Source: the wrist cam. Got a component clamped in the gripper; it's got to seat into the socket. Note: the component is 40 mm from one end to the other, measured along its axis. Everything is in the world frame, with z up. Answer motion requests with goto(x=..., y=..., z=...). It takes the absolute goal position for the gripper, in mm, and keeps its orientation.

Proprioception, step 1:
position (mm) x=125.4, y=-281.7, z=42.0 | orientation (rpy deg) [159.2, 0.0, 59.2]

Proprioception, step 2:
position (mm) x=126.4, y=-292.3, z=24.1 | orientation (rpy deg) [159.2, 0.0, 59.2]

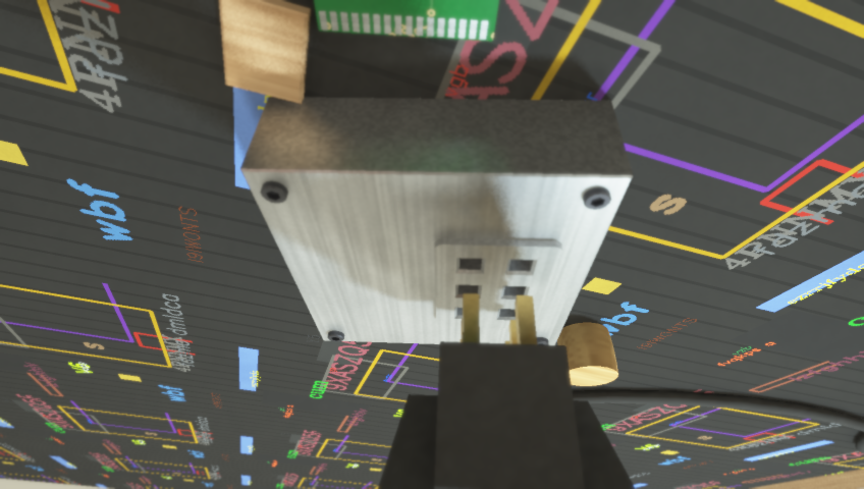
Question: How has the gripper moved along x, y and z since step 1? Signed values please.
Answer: x=1.0, y=-10.6, z=-17.9

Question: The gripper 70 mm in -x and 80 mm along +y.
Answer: goto(x=56.4, y=-212.3, z=24.1)

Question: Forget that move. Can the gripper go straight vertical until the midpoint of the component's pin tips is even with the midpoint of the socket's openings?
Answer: goto(x=126.4, y=-292.3, z=15.4)

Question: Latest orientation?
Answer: [159.2, 0.0, 59.2]
